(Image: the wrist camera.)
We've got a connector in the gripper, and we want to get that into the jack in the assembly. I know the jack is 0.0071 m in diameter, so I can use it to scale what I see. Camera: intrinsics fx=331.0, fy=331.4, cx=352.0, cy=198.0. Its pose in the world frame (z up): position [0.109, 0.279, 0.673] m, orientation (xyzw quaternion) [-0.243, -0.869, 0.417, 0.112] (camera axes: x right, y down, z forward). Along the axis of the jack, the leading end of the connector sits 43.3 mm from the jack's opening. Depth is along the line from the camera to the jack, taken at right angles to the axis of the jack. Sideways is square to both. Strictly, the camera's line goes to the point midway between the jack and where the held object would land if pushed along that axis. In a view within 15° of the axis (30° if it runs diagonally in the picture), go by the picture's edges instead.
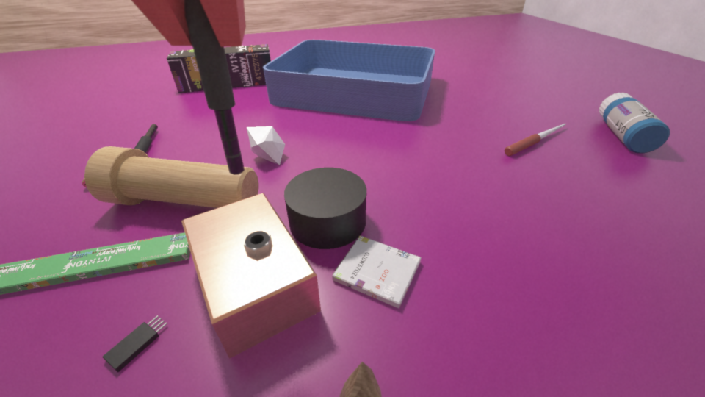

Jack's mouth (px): x=257, y=239
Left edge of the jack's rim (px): x=250, y=241
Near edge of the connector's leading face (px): x=237, y=174
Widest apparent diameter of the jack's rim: 14 px
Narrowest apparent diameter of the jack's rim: 9 px
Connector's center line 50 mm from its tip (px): x=208, y=47
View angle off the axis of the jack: 46°
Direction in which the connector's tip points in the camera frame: [-0.02, 0.79, 0.62]
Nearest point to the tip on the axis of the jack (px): x=238, y=169
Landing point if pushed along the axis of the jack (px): x=256, y=242

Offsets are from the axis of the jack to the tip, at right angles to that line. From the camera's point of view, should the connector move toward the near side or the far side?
Toward the far side.

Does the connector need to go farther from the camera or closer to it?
Farther from the camera, by 2 mm.

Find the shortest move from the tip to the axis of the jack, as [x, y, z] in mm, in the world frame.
[-1.1, -1.9, 0.0]

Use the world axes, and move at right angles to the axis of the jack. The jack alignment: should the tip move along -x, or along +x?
-x

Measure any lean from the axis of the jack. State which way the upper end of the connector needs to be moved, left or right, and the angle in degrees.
Left, 2 degrees

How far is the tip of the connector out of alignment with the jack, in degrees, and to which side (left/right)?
2 degrees, left

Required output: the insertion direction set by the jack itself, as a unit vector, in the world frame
[0.00, 0.00, -1.00]

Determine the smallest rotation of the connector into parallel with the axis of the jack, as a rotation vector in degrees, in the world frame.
[0, 2, 0]

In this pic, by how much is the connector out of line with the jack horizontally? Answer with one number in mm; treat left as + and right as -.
+1 mm
